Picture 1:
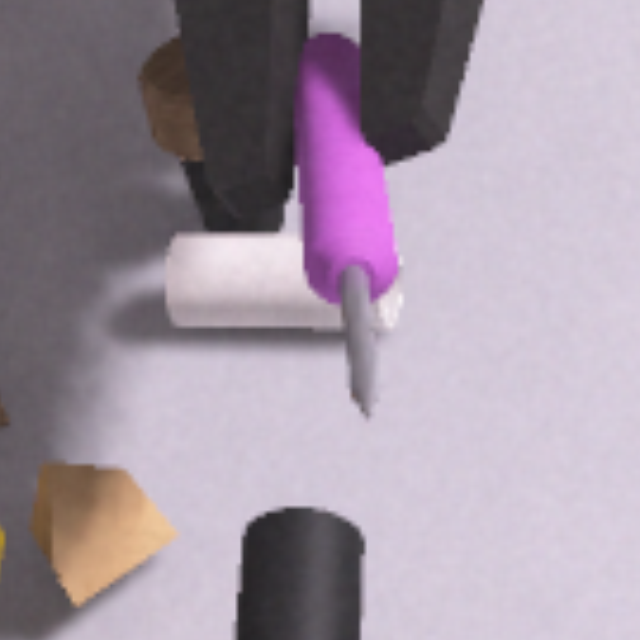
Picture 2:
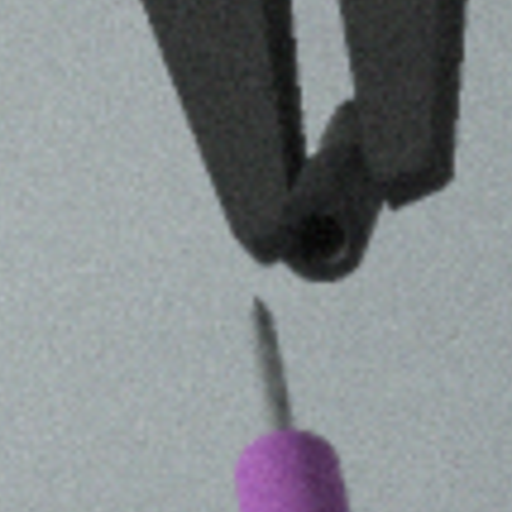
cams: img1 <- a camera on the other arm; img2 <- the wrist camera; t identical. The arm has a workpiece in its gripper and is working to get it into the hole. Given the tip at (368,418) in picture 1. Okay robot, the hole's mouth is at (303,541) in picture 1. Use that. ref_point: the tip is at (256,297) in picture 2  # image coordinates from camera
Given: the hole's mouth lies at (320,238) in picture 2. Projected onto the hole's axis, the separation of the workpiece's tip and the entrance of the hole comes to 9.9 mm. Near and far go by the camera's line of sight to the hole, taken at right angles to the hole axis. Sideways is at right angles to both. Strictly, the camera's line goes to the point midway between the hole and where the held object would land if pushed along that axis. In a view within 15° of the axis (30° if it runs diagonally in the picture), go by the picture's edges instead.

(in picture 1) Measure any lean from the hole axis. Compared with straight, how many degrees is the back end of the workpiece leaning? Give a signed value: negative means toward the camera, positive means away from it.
+20°

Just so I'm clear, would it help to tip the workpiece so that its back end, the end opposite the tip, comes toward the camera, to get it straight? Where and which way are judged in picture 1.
Yes

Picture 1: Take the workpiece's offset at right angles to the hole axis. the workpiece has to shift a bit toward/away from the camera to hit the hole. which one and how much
away, 1 mm

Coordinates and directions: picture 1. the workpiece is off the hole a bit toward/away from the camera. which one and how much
toward, 1 mm

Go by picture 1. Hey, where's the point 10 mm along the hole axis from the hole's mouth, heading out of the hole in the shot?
(310,422)

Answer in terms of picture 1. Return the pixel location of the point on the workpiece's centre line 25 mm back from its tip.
(349,248)

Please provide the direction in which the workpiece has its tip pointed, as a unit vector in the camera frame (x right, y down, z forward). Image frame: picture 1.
[0.11, 0.49, -0.87]

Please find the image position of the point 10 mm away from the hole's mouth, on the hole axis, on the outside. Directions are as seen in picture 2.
(301,281)

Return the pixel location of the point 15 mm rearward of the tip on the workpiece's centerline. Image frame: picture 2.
(276,410)

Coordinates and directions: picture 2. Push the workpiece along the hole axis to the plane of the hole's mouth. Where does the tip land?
(277,255)

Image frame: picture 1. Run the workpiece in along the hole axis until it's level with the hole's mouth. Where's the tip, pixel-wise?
(364,536)
